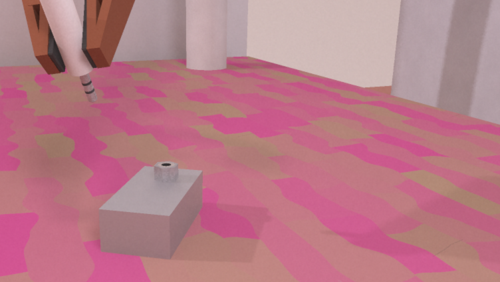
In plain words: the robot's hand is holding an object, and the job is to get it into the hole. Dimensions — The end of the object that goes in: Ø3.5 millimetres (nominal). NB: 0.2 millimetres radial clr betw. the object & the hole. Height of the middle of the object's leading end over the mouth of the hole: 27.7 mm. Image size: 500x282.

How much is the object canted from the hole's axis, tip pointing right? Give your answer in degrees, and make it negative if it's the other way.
13

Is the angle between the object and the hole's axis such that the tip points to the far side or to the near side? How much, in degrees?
far side, 24°

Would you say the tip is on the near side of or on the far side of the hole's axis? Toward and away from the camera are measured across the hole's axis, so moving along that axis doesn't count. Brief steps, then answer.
Tip at x=93, y=100, hole at x=166, y=164
Gap along the axis ≈ 27.7 mm
Pushed straight in, it lands at x=97, y=172
Its miss has a component of 5.2 px to the near side
Scale that way ≈ 0.8 px/mm
Offset = 5.2 / 0.8 = 6.5 mm
Answer: near side

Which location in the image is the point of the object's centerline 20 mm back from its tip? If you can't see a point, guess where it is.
x=76, y=53

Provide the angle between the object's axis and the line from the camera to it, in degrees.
57°
